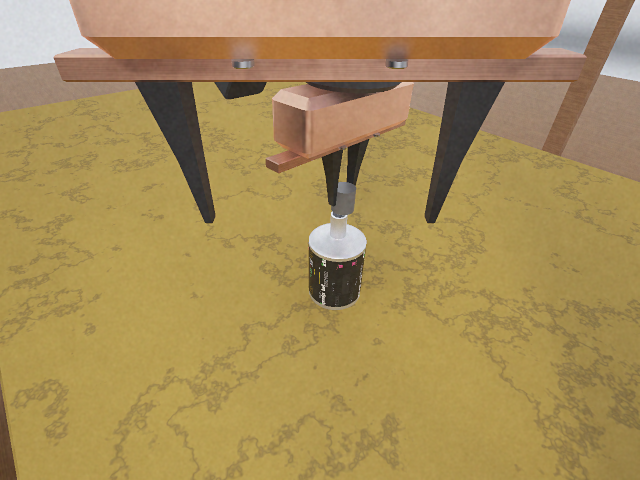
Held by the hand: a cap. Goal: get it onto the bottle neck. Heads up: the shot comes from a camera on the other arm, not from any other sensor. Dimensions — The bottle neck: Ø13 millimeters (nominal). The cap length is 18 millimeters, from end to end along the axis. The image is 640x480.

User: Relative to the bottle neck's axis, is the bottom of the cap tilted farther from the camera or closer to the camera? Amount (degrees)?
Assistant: Closer, 2°
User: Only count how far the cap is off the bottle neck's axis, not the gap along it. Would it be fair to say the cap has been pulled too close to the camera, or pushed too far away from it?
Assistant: pulled
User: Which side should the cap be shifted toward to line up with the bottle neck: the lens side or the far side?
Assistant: the far side
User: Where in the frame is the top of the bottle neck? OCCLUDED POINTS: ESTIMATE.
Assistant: (339, 213)
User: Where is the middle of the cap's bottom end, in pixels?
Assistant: (342, 209)
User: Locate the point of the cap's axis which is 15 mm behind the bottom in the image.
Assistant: (343, 191)
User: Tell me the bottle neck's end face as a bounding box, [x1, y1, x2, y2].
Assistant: [330, 209, 347, 218]
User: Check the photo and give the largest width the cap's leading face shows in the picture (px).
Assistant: 23 px
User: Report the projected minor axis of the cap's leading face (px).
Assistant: 12 px
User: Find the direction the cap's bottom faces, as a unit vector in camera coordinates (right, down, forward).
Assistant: [-0.03, 0.80, 0.59]
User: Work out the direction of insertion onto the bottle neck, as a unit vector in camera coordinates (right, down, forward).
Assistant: [-0.02, 0.78, 0.62]
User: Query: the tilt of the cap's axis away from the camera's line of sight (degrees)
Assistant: 59°
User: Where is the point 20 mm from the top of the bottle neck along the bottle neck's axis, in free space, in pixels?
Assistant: (340, 191)
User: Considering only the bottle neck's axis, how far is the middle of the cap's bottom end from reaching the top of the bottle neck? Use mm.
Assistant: 8.3 mm
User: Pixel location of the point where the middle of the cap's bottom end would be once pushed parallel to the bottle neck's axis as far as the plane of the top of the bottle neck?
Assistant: (341, 218)
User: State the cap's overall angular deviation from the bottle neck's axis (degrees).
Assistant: 2°
